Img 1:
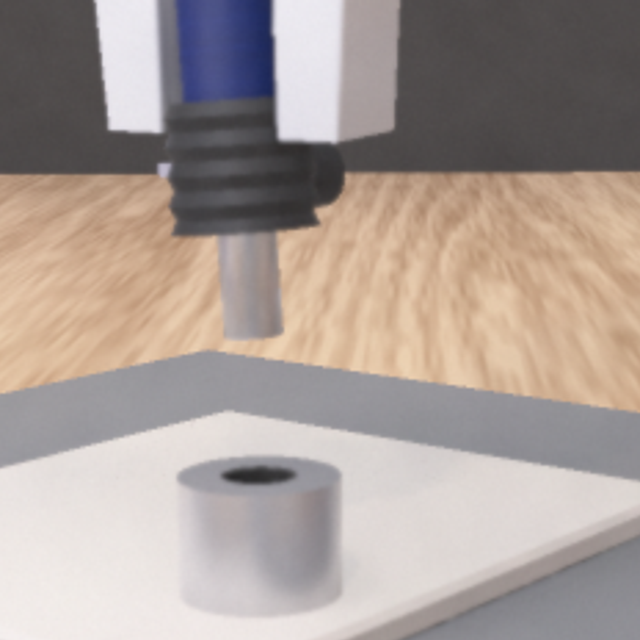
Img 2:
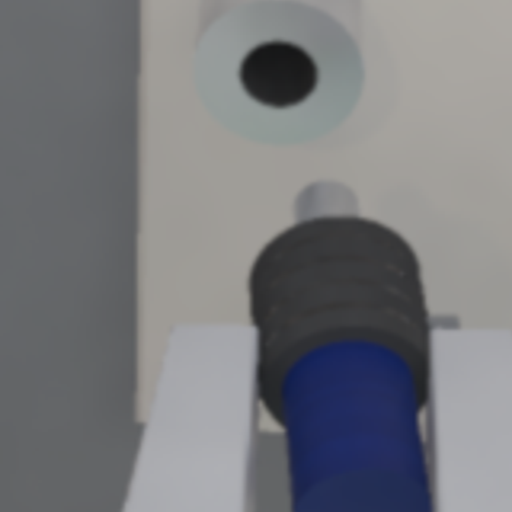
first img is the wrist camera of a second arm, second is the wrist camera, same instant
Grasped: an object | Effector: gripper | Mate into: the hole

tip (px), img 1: (254, 336)
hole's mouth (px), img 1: (259, 475)
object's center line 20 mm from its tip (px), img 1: (239, 134)
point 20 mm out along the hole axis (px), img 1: (256, 269)
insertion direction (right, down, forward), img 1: [0.01, 0.99, 0.14]
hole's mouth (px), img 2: (278, 74)
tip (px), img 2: (325, 205)
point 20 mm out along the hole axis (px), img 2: (273, 209)
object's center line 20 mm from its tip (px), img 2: (344, 359)
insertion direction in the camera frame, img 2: [-0.02, -0.73, 0.68]
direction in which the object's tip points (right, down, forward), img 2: [-0.10, -0.73, 0.67]
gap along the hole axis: 12 mm
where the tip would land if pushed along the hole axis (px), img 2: (325, 124)
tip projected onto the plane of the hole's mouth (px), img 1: (255, 458)
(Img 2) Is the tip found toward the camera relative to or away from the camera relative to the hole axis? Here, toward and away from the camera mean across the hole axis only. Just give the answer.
away
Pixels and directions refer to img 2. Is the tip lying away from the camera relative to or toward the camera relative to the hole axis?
away
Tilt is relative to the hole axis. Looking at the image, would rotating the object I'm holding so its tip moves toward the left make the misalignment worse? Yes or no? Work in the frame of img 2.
Yes
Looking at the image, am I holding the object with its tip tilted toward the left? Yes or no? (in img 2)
Yes
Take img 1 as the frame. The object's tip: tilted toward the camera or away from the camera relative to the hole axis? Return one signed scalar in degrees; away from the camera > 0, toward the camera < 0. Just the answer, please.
-3.4
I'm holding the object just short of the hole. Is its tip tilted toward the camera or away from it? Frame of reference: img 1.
Toward the camera.
